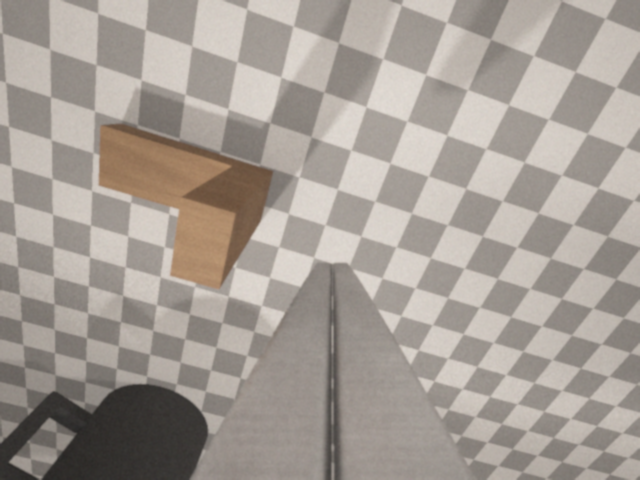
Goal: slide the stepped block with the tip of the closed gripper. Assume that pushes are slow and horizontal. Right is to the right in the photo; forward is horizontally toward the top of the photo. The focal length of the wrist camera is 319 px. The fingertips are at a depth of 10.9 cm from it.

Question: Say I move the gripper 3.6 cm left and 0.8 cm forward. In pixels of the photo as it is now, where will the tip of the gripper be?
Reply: [224, 245]

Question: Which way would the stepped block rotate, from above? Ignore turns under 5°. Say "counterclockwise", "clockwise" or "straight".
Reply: straight

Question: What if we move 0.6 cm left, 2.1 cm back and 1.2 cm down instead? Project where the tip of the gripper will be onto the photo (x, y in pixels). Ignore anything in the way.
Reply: [315, 302]

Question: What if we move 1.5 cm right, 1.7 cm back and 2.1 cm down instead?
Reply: [366, 283]
